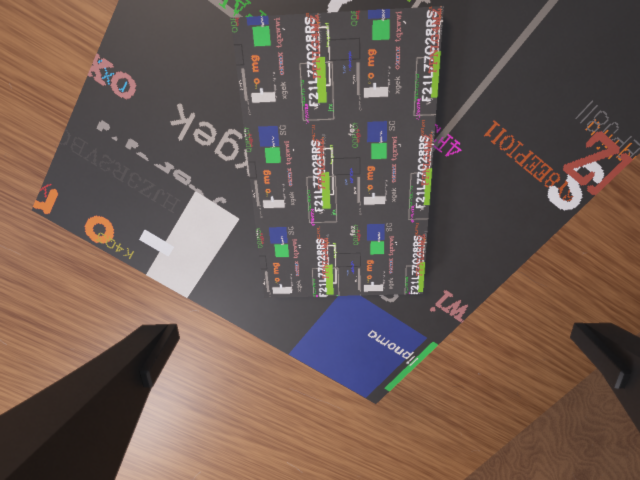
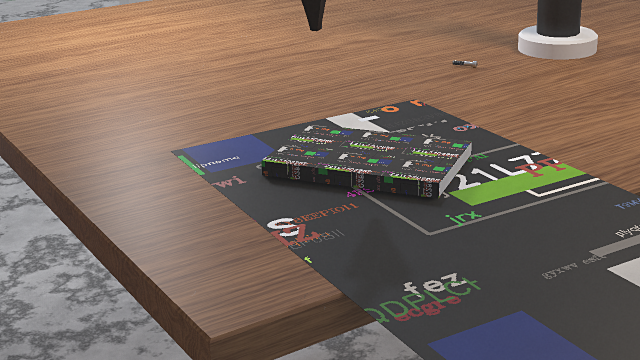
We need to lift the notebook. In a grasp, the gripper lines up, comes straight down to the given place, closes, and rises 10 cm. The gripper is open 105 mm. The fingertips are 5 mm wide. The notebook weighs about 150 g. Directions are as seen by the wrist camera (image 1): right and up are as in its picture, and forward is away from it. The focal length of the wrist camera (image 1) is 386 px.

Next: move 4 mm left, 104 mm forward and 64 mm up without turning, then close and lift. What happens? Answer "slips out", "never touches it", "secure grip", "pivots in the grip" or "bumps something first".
secure grip
